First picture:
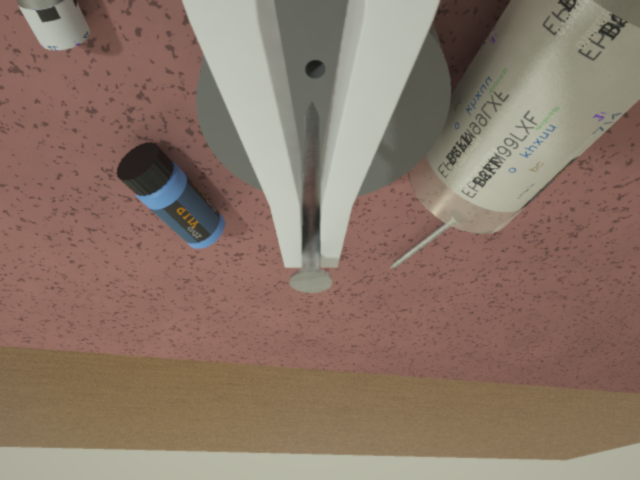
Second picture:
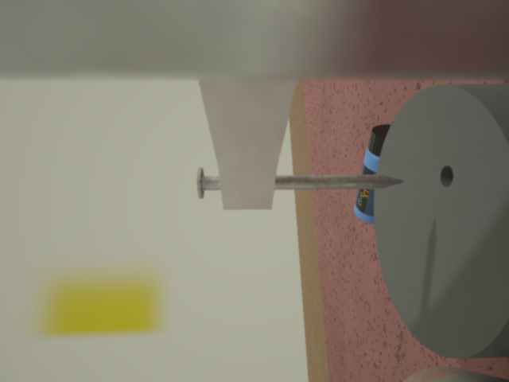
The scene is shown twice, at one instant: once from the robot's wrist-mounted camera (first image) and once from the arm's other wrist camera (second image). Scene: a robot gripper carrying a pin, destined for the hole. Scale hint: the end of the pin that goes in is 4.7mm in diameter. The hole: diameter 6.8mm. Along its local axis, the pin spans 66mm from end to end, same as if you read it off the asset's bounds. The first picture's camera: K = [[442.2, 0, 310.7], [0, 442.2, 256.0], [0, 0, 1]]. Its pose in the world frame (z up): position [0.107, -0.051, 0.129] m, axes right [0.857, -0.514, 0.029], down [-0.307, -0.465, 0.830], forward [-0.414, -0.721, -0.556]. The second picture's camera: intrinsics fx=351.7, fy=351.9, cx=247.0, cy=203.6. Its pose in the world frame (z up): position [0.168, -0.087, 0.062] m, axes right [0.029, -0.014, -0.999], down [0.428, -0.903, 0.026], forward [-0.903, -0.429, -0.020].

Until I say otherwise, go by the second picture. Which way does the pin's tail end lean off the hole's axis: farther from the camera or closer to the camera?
farther

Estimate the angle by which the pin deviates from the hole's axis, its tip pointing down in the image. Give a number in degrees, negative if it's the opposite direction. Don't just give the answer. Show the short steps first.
Tip at (403, 181)
50 mm back along its center line: (248, 182)
If it were straight, that would be at (248, 185)
The difference has a component of 2.3 px up in the image
At about 3.11 px/mm, that's 2.3 / 3.11 = 0.7 mm
Its tail end leans asin(0.7 / 50) = 1° that way, so its tip points down in the image
=> +1

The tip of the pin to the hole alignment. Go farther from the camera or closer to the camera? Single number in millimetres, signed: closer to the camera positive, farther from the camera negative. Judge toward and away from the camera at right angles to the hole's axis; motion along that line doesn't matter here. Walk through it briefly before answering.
The second picture: tip at (403, 181), hole at (446, 176)
The first picture: tip at (311, 102), hole at (315, 69)
Let g be the gap along the axis, d the offset away from the second picture's camera, and s the offset downward in the second picture
s ≈ 1.2 mm
In the second picture it looks 12.1 mm out along the axis: 0.86 g + 0.51 d = 12.1
In the first picture it looks -1.7 mm across the axis (right is positive): -0.65 d + 0.76 s = -1.7
Solving: g = 11.7 mm, d = 4.0 mm
=> +4.0
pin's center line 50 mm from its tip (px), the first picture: (311, 228)
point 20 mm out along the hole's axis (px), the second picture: (383, 178)
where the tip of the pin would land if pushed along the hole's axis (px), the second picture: (439, 180)
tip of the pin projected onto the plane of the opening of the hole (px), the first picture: (310, 80)

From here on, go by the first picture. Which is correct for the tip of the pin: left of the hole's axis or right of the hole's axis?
left

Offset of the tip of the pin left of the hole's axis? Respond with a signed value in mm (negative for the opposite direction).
+1.7

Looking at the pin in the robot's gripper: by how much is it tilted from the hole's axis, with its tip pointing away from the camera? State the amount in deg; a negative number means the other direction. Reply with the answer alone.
-1
